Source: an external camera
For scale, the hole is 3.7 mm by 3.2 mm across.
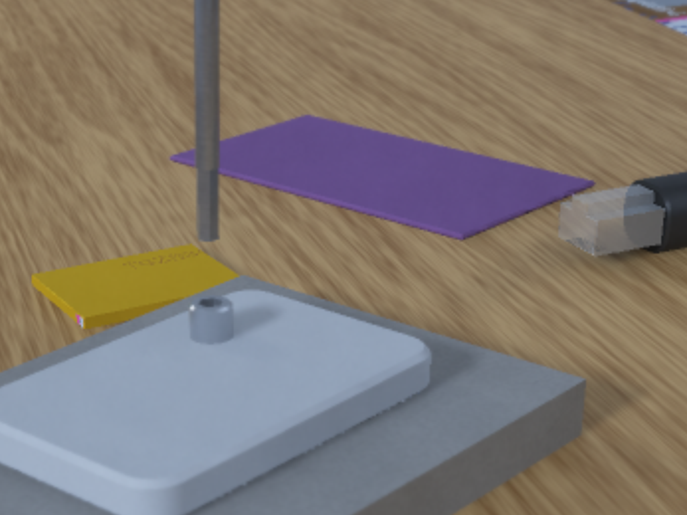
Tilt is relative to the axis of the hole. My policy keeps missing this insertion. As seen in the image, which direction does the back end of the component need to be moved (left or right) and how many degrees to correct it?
Left, 2 degrees
